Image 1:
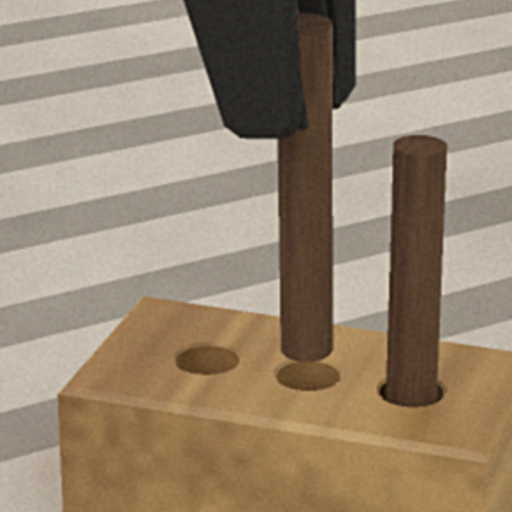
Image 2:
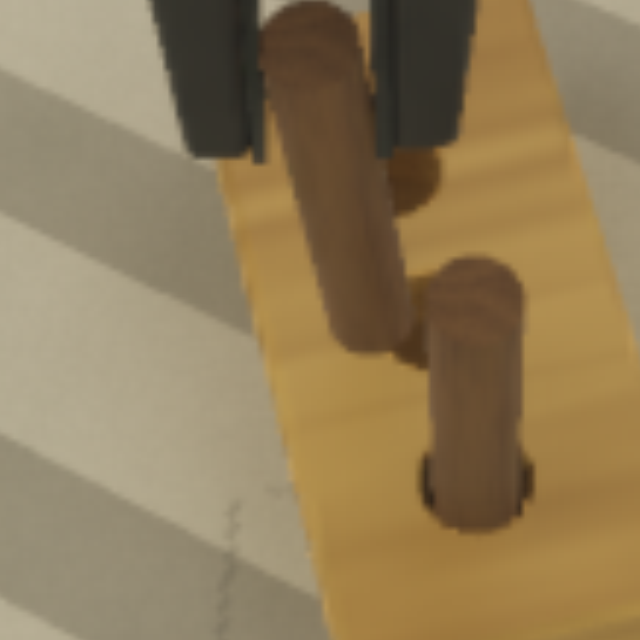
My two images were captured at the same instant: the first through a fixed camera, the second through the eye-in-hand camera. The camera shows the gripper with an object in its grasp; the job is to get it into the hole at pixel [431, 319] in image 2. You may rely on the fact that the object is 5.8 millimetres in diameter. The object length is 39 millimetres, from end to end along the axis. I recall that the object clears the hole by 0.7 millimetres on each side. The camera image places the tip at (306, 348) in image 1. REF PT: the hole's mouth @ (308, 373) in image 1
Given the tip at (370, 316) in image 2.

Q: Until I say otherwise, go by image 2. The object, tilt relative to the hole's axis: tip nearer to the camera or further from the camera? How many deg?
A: further, 0.5°
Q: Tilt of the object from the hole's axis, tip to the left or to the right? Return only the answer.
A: right
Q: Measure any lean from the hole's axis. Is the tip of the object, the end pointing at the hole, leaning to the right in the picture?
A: Yes
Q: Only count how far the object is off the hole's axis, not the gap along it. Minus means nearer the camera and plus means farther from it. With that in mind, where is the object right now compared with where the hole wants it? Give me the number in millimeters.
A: -2 mm
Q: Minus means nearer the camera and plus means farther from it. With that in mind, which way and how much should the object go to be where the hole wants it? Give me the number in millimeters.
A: +2 mm
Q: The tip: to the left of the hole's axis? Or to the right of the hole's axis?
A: left
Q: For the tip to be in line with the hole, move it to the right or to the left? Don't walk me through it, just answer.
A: right
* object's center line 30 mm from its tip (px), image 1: (304, 102)
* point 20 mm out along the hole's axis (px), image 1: (310, 214)
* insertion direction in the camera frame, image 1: [-0.04, 0.91, 0.42]
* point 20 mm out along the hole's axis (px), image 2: (426, 193)
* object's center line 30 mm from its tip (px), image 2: (324, 116)
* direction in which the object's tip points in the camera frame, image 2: [0.13, 0.43, 0.89]
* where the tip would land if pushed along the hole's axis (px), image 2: (373, 349)
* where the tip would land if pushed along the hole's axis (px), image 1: (306, 393)
